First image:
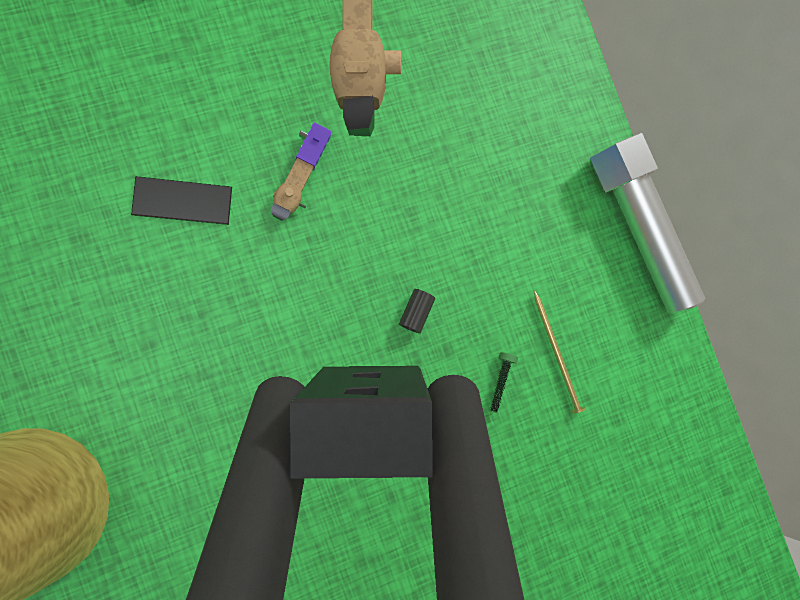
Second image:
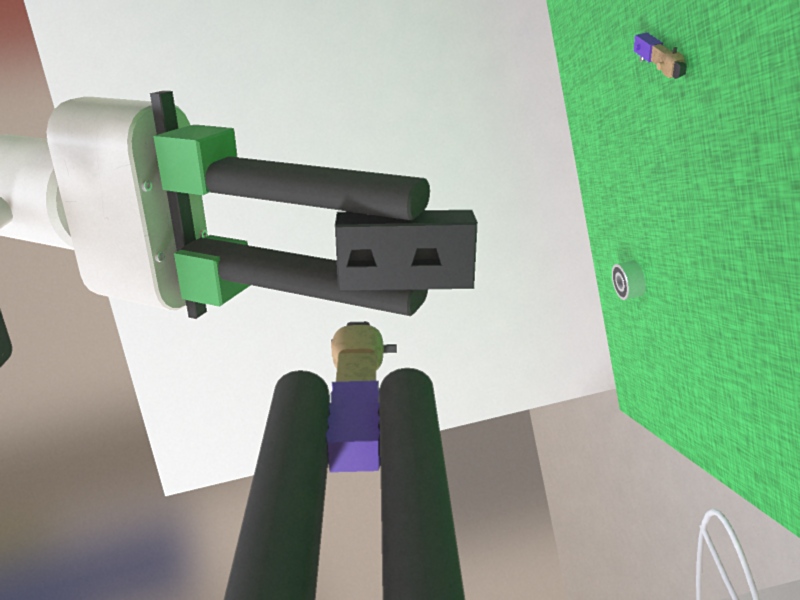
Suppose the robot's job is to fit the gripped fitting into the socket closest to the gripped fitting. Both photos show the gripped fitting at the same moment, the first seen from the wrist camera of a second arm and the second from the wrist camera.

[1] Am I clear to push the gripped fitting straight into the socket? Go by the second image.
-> Yes. It's lined up and straight, so slide it straight in.
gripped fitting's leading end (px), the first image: [359, 132]
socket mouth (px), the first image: [361, 390]
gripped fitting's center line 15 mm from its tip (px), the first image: [358, 62]
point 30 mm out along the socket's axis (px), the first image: [360, 251]
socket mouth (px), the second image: [361, 258]
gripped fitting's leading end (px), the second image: [358, 327]
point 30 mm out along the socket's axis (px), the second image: [360, 291]
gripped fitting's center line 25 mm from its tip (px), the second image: [356, 371]
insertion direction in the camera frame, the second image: [-0.03, -0.44, 0.90]
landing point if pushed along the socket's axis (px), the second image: [361, 258]
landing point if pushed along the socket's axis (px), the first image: [361, 390]
